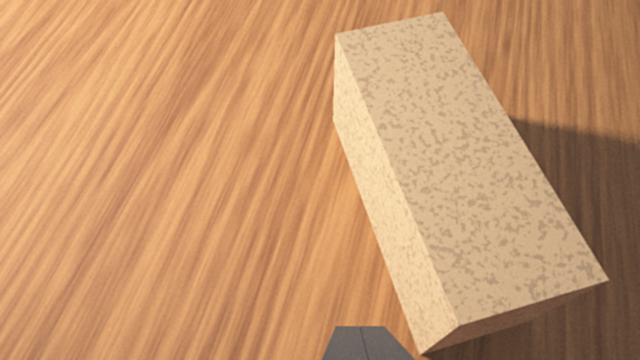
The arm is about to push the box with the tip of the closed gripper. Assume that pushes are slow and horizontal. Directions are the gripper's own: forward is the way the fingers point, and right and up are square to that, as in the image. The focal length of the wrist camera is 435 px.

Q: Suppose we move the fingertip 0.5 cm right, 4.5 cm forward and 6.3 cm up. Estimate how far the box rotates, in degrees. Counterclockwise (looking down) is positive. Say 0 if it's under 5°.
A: -8

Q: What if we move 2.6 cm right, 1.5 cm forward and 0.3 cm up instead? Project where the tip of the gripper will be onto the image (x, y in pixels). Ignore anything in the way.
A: [438, 304]

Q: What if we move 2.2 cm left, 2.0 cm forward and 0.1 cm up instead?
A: [286, 303]

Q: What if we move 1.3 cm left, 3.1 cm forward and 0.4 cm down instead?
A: [315, 305]

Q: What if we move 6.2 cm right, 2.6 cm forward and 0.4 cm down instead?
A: [533, 309]
